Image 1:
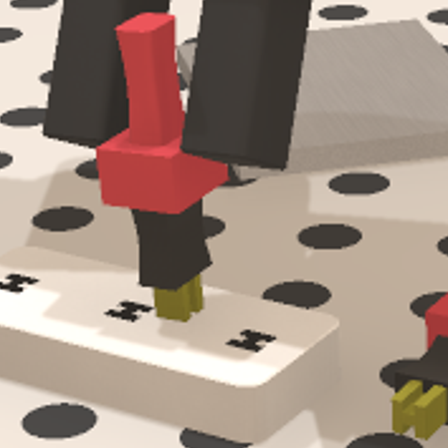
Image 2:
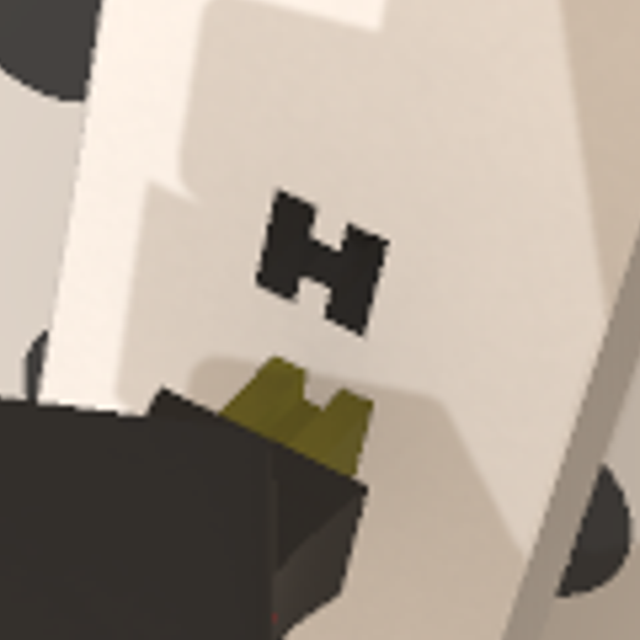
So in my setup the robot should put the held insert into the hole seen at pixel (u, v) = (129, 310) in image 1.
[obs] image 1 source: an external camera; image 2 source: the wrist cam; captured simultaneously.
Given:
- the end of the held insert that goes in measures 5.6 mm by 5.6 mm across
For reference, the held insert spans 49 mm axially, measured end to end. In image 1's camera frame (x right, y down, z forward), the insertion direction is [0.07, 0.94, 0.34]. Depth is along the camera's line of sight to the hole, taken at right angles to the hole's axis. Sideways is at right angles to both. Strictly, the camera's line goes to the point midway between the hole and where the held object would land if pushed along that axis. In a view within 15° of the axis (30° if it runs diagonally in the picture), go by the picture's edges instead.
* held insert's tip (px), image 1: (180, 313)
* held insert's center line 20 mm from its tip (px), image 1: (166, 196)
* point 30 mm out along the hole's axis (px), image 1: (117, 136)
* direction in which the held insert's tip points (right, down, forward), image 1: [0.12, 0.94, 0.32]
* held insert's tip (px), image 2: (315, 421)
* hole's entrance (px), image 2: (320, 263)
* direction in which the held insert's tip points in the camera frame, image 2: [0.45, -0.55, 0.70]
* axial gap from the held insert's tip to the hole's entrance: 1 mm
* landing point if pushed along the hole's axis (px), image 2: (322, 413)
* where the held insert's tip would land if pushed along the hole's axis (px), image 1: (180, 317)
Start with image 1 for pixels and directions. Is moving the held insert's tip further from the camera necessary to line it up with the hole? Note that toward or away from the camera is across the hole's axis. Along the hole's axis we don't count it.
yes
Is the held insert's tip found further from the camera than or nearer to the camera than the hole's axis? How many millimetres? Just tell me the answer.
4 mm nearer
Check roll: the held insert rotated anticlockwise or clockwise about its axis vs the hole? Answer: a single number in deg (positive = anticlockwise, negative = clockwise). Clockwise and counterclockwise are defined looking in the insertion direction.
2
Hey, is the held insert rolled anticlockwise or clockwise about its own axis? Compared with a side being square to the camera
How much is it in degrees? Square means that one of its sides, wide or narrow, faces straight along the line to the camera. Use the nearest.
Unclear from this view: probably between 56° clockwise and 22° clockwise. I'd look again from closer, or from another side.
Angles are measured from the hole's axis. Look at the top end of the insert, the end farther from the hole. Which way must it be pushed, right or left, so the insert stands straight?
Right
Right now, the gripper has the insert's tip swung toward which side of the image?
Right
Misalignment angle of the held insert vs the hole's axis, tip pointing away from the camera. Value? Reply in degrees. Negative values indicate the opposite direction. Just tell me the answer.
-1
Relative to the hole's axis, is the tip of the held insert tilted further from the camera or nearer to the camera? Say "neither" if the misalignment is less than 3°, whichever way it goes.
neither
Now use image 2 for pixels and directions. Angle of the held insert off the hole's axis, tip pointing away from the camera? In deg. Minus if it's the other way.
3
